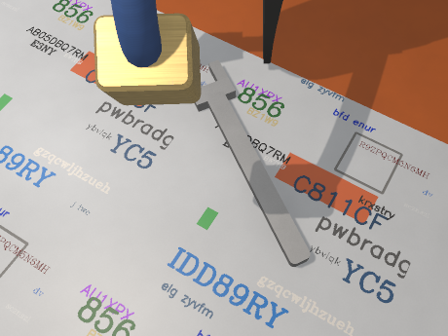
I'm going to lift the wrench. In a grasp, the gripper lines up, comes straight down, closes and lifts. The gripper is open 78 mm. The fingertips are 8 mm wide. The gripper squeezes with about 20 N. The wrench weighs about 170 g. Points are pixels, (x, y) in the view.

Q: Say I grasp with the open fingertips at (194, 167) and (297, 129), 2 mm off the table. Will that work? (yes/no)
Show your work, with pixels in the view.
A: Way in: clear.
The fingers overlap it by 6 mm from their tips.
Width at the pads: 14 mm
Once gripped, the pads press on it head-on.
Weight: about 170 g
Center of mass: (241, 147), 1 mm horizontally from the middle of where it's gripped
The pads can hold that.
Answer: yes
